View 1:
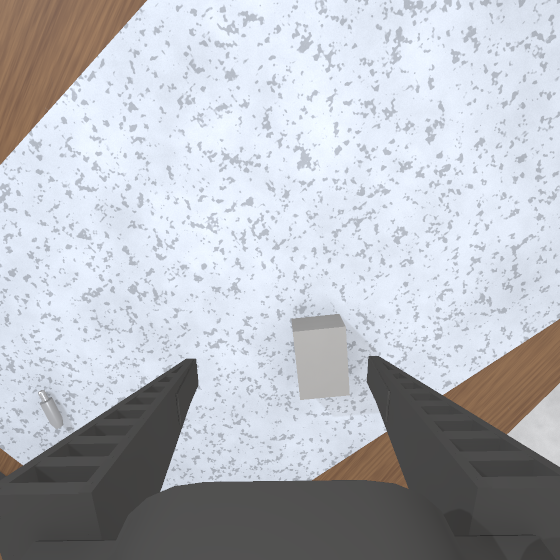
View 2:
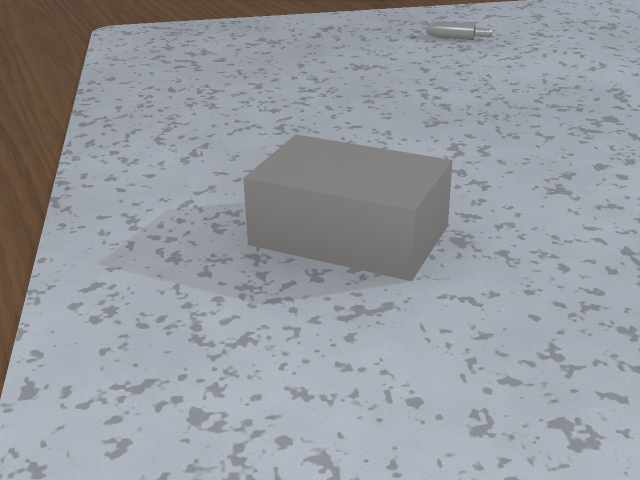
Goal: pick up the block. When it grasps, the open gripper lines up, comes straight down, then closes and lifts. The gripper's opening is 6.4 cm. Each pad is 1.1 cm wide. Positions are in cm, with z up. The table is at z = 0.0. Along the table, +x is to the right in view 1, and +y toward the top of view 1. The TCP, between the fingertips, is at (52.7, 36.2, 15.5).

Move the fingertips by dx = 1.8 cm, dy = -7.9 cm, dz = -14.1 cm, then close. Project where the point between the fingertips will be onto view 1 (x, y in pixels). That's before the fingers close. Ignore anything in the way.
(300, 362)

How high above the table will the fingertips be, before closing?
1.4 cm

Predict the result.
A finger hits the block on the way in.

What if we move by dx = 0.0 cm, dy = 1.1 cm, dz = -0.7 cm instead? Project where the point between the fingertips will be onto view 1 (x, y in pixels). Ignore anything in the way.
(282, 335)

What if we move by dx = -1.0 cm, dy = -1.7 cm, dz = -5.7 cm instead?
(264, 341)
